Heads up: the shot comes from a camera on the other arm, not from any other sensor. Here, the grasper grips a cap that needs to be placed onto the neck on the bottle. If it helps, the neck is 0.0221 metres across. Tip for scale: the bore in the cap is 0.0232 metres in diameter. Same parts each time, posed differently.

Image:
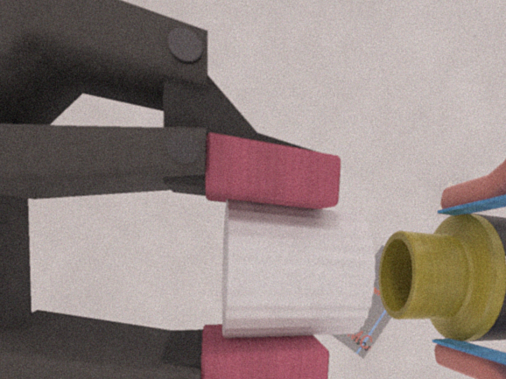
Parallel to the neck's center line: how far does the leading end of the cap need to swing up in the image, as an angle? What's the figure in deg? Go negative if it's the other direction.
0.2
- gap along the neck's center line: 11.3 mm

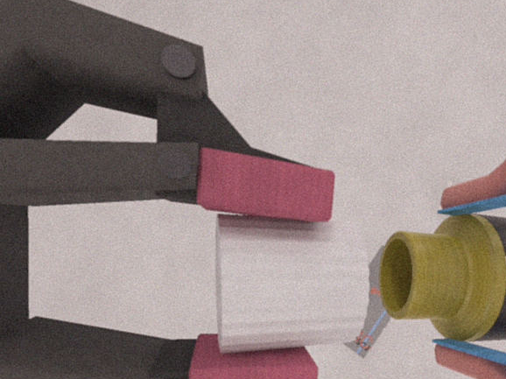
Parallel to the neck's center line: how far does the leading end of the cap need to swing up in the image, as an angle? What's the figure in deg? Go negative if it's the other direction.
-2.3
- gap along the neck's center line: 12.5 mm

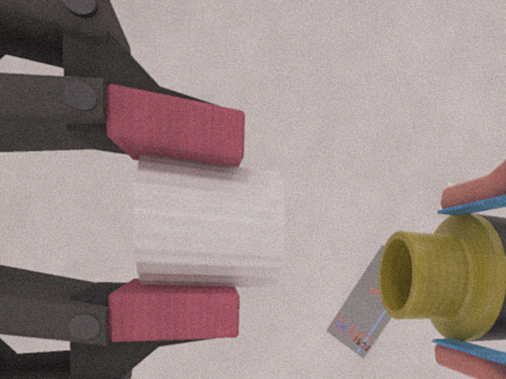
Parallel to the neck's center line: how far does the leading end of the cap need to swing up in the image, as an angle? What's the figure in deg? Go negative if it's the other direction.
0.0
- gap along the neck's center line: 27.1 mm

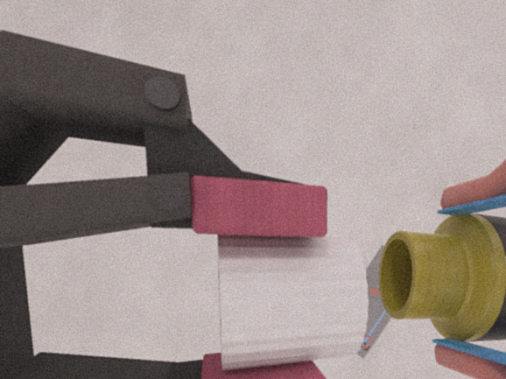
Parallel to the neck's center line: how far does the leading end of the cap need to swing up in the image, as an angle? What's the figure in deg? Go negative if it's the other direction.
-2.9
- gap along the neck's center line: 12.1 mm

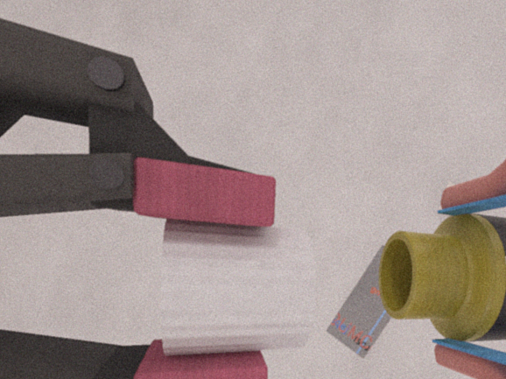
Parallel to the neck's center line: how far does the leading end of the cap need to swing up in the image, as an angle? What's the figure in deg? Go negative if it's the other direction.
-0.3
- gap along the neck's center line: 21.9 mm

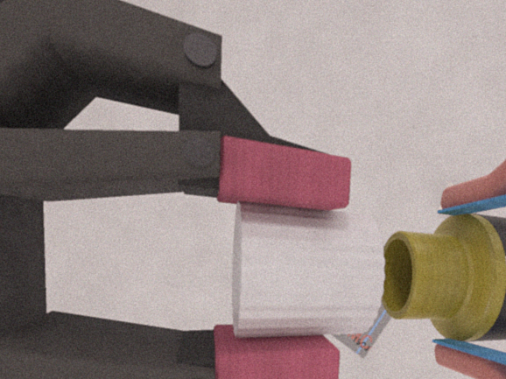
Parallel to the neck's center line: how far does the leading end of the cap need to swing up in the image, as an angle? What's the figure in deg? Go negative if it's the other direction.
0.0
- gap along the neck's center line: 9.1 mm

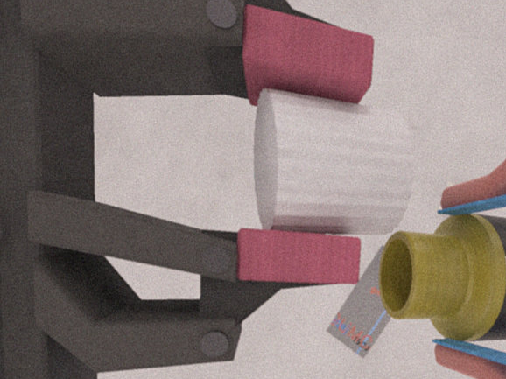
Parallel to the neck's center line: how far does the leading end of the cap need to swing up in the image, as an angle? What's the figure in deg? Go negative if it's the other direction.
-4.1
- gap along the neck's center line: 4.6 mm

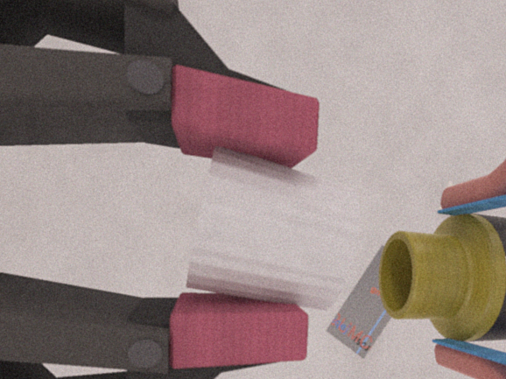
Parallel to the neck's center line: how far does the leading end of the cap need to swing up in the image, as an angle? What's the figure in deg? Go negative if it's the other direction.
9.8
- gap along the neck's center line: 16.2 mm
